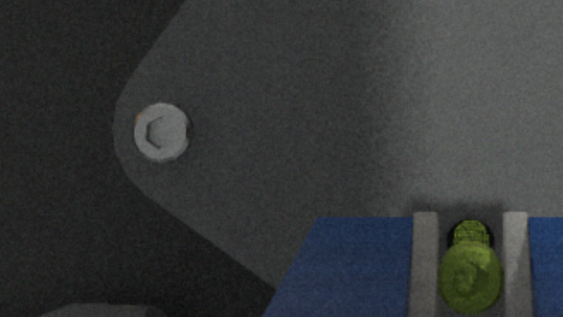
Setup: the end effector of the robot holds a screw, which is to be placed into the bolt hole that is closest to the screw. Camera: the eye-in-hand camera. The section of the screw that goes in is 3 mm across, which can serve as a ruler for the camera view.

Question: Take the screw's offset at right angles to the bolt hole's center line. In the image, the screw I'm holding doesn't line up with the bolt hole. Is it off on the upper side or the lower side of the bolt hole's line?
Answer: upper
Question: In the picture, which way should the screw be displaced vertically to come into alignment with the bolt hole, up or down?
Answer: Down
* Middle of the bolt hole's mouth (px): (470, 244)
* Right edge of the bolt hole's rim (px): (495, 244)
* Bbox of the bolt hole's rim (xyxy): [445, 219, 495, 270]
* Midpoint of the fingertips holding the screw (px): (470, 268)
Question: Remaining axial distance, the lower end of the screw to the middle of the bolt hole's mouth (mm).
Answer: Can't tell exactly when looking along the axis: about 1 to 13 mm. A side view would settle it.
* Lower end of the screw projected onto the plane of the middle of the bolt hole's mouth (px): (470, 230)
